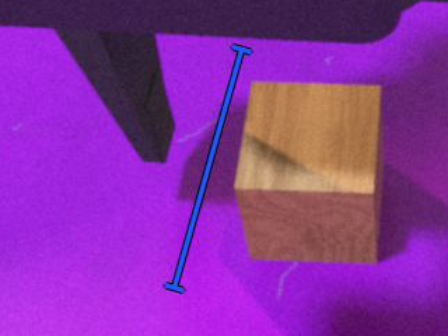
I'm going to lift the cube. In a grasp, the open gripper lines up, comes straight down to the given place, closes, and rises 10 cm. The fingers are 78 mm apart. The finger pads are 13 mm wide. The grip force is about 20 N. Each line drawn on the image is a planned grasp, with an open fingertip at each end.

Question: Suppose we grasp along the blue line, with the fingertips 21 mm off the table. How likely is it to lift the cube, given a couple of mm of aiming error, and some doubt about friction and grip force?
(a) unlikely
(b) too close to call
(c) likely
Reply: a
